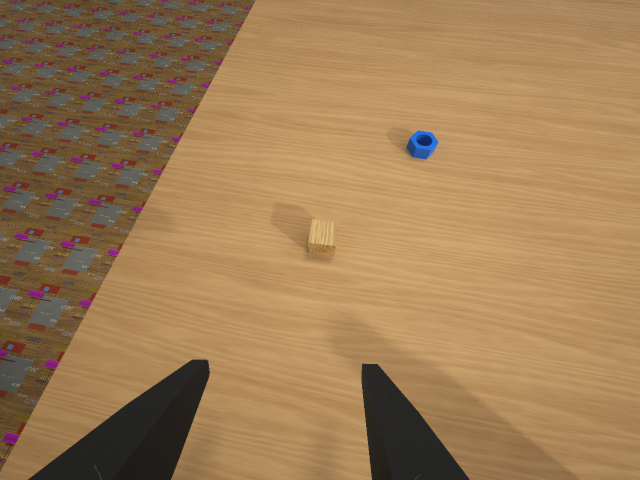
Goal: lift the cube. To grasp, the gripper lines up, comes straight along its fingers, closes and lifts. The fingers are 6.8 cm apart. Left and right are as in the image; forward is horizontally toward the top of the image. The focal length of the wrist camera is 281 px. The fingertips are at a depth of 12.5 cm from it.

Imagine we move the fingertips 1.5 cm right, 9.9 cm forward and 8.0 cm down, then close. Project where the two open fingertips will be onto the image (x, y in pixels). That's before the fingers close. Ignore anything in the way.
[279, 243] and [359, 244]

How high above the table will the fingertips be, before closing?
1.2 cm

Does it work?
Yes.

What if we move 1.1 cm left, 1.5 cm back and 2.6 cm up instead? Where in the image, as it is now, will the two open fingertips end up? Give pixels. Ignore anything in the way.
[143, 413] and [343, 418]

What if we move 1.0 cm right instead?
[231, 366] and [384, 370]

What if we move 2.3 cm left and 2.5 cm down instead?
[182, 368] and [311, 371]

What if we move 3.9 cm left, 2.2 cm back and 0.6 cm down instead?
[113, 422] and [271, 426]
